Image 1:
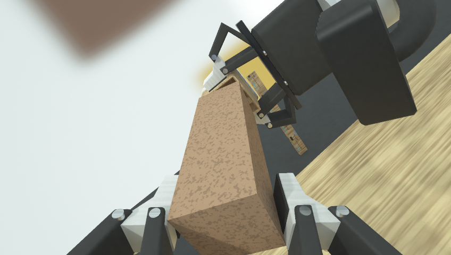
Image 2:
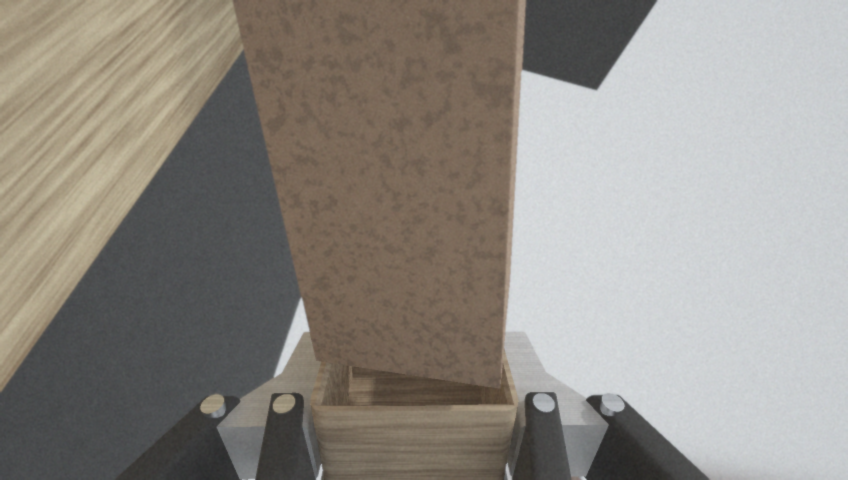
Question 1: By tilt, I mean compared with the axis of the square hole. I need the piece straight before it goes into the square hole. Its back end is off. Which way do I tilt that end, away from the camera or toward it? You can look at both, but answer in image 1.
Toward the camera.

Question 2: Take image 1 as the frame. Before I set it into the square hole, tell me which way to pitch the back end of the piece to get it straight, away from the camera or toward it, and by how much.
Toward the camera by 4°

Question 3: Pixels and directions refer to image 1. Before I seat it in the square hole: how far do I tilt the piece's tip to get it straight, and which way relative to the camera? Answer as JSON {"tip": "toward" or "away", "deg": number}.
{"tip": "away", "deg": 4}

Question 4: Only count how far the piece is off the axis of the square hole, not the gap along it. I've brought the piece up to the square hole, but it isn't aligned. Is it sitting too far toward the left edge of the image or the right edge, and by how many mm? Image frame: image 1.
The left edge, 2 mm

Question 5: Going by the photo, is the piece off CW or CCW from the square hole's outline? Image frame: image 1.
It's off 15° CW.

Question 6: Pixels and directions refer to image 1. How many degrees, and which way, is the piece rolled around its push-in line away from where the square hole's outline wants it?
15° clockwise.

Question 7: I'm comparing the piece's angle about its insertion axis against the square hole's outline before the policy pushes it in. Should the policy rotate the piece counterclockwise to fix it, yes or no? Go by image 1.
Yes.

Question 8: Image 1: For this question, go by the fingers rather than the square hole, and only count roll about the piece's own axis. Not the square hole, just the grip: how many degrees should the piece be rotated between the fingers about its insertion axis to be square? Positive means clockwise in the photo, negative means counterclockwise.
23°

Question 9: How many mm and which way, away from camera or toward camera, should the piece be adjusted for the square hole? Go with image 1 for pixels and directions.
2 mm away from the camera.

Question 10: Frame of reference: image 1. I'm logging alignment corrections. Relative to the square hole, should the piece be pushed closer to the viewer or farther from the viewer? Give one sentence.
It should be pushed farther from the viewer.

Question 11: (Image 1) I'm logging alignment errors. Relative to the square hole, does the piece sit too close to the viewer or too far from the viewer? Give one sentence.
It sits too close to the viewer.
